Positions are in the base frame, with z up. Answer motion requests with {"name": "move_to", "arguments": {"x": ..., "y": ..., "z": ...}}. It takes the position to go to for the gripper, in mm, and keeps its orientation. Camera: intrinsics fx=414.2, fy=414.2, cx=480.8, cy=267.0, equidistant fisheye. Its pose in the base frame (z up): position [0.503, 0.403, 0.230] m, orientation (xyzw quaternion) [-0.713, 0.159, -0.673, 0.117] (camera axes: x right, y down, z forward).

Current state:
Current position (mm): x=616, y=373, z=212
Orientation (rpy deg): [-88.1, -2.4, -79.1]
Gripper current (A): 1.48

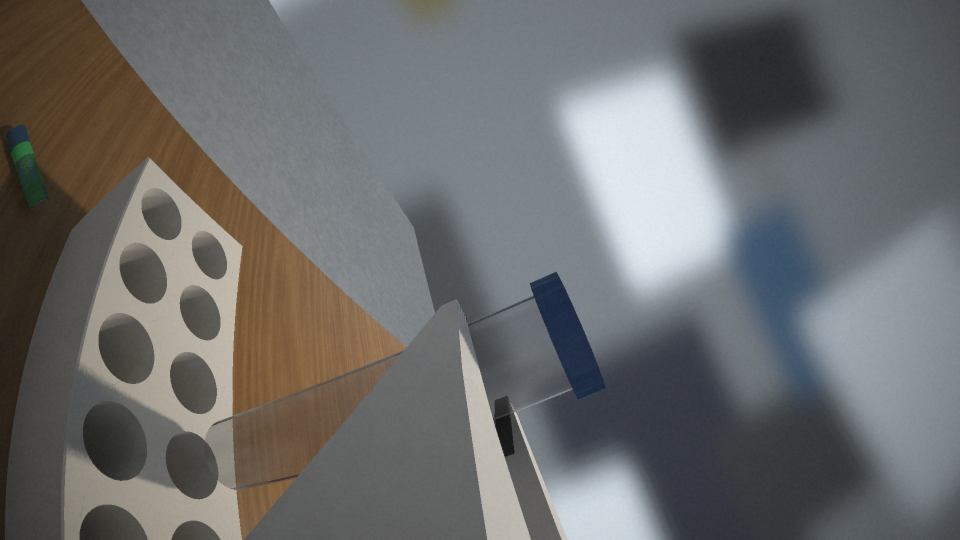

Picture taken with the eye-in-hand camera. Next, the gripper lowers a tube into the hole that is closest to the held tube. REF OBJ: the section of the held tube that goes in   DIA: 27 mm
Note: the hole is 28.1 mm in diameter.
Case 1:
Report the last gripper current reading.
1.48 A

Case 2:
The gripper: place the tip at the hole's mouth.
{"name": "move_to", "arguments": {"x": 614, "y": 373, "z": 189}}
